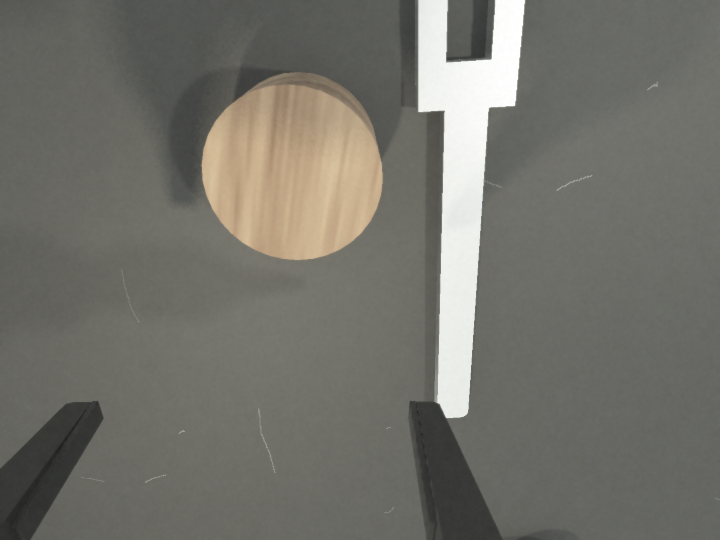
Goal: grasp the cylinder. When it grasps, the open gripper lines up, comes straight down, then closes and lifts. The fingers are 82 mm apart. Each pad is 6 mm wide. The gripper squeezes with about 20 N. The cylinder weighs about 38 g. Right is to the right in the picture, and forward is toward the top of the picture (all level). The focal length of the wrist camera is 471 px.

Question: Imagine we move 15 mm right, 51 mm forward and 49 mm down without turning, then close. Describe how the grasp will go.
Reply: It's held firmly, and lifts cleanly.

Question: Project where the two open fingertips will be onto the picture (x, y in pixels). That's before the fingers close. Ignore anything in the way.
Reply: (181, 168) and (446, 172)
